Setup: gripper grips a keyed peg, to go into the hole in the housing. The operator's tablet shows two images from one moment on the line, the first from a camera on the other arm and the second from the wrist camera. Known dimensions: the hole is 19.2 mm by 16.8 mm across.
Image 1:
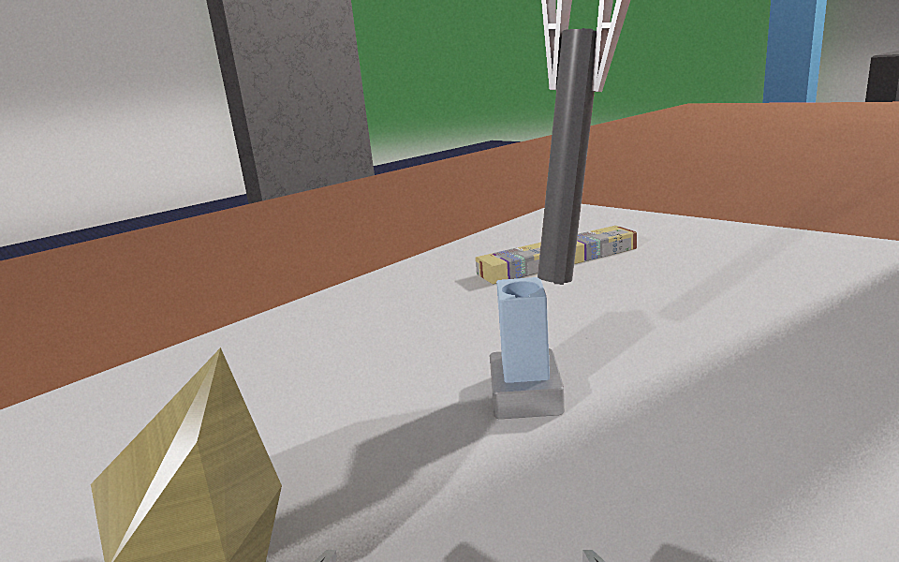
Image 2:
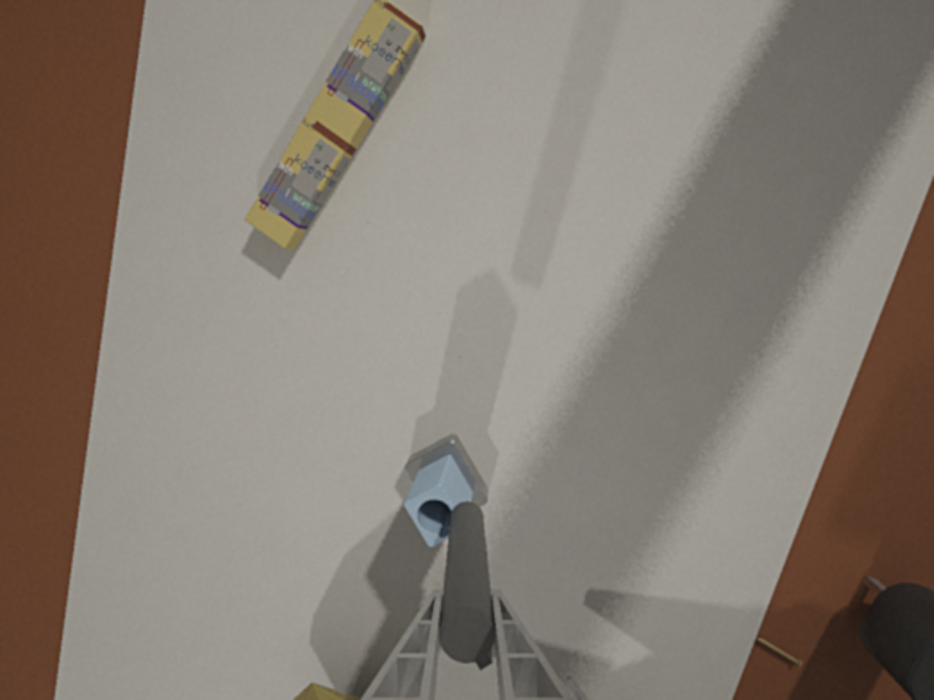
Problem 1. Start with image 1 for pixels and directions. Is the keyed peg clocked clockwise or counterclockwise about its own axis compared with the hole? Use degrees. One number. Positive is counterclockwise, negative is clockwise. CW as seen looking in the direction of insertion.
2
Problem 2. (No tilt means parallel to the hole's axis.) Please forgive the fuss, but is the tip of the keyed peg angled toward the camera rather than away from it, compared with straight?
Yes
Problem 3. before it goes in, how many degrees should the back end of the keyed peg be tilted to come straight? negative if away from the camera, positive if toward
+6°
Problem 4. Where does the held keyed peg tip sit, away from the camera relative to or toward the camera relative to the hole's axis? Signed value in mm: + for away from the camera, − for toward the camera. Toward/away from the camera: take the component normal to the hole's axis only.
-4.0
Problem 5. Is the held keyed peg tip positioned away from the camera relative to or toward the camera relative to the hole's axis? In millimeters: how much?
4.0 mm toward
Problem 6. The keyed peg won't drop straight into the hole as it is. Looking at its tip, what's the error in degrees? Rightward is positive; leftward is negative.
-8°
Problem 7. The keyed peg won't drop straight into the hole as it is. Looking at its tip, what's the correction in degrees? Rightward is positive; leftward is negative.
+8°
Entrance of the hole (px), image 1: (520, 287)
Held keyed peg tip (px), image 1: (554, 278)
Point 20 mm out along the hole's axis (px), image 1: (518, 245)
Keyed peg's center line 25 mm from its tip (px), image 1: (561, 221)
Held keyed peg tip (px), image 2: (467, 517)
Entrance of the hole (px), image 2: (434, 516)
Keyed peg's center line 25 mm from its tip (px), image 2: (467, 537)
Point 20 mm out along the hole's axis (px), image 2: (428, 537)
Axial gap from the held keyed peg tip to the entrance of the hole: 5.4 mm
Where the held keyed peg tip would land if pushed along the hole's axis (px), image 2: (467, 512)
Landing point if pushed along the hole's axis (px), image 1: (555, 289)
